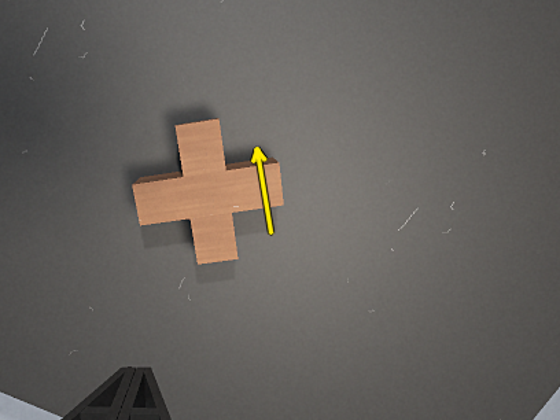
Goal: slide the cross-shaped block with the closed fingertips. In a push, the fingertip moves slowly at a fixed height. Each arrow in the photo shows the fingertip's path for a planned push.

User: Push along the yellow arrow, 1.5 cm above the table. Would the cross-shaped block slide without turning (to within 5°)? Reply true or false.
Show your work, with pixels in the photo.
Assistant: The push goes from [271, 232] to [257, 149].
In the photo, it goes mostly up.
The center of mass is at [208, 190].
The push's line passes right of the center of mass.
Pushing up, right of the center of mass, turns it counterclockwise.
Answer: false
